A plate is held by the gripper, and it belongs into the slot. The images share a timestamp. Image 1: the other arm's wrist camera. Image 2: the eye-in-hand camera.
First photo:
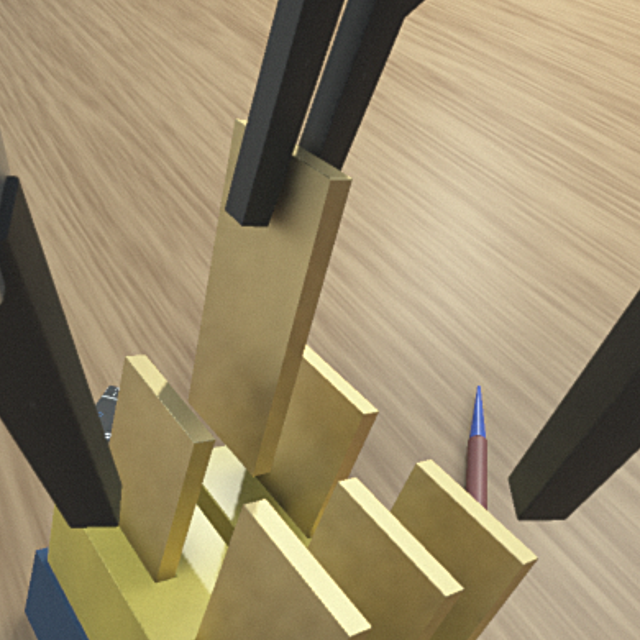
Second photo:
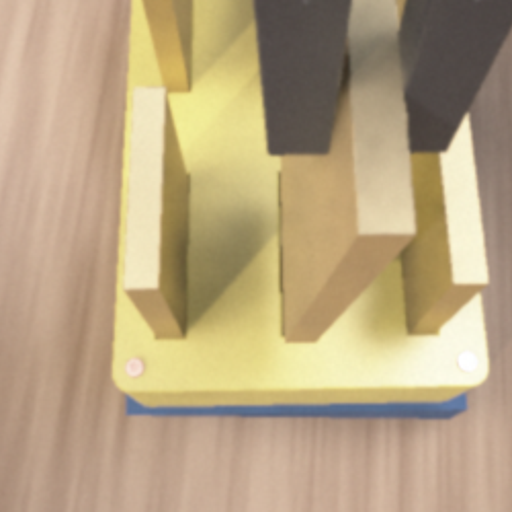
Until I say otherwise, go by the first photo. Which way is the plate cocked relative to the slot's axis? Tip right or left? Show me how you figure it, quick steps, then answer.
Tip at [227, 435]
50 mm back along its center line: [257, 299]
If it were straight, that would be at [269, 300]
The difference has a component of 11.9 px left
At about 3.46 px/mm, that's 11.9 / 3.46 = 3.4 mm
Its rear end leans asin(3.4 / 50) = 4° that way, so its tip points right
Answer: right
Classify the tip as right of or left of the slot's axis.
left
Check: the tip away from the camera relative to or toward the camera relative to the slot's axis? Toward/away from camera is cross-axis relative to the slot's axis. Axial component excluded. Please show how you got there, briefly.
The first photo: tip at [227, 435], slot at [214, 513]
The second photo: tip at [297, 245], slot at [294, 250]
Let g be the gap along the axis, d the offset away from the first photo's camera, and s the offset to the right in the first photo
s ≈ -4.1 mm
In the first photo it looks 26.1 mm out along the axis: 0.76 g + 0.65 d + 0.01 s = 26.1
In the second photo it looks 1.3 mm out along the axis: 0.25 g - 0.8 d + 0.55 s = 1.3
Solving: g = 30.1 mm, d = 5.0 mm
Answer: away
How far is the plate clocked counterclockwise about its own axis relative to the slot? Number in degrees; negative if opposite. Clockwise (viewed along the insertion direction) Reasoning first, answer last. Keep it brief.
Across its tip, its midline runs from [218, 437] to [235, 433]
Matched to the slot, that would run from [218, 437] to [235, 433]
So it's rolled about 0°
Answer: 0
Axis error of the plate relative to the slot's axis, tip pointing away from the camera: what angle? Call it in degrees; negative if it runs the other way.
2
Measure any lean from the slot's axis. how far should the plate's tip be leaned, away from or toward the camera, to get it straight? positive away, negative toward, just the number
-2°
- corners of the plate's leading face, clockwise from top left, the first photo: [187, 402], [204, 399], [270, 472], [252, 477]
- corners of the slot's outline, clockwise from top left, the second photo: [278, 172], [305, 171], [311, 335], [282, 336]
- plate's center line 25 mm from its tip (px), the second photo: [310, 214]
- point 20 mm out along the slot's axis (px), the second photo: [296, 229]
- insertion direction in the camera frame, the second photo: [0.00, 0.41, 0.91]
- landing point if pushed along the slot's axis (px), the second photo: [293, 276]
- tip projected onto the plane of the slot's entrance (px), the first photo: [206, 501]
